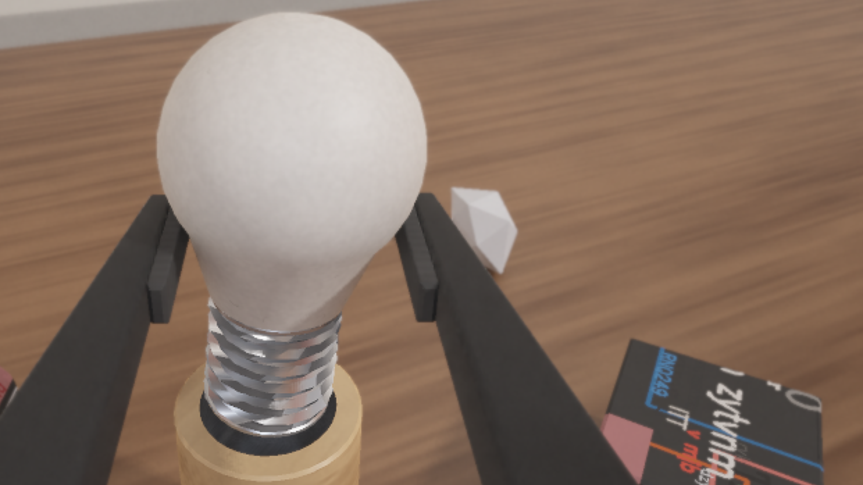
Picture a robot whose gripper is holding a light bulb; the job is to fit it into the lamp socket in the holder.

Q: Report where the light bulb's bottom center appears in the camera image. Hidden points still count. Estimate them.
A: [267, 392]
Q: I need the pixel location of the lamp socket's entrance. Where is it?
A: [268, 402]
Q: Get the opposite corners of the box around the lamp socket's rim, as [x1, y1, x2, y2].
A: [199, 356, 336, 456]
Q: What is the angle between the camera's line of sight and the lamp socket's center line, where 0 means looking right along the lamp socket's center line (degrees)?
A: 46.4 degrees
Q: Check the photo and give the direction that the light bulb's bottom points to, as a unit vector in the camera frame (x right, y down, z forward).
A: [-0.09, 0.89, 0.44]
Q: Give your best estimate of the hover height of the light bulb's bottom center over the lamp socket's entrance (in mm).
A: 0.9 mm
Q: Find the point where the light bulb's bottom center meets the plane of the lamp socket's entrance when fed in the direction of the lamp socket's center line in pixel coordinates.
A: [267, 397]
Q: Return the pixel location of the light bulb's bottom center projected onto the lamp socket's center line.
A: [267, 396]
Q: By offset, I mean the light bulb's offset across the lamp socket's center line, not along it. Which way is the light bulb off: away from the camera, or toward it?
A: away
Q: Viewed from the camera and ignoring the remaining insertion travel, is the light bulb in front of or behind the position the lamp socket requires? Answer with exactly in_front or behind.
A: behind
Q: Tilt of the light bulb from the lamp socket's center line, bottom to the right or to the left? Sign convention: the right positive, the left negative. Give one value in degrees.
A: -5.6
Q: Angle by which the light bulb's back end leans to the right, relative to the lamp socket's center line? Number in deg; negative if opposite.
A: +5.6
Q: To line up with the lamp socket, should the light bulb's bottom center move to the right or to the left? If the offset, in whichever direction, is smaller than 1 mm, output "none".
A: none
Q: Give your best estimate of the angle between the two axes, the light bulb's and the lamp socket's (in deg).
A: 5.6 degrees
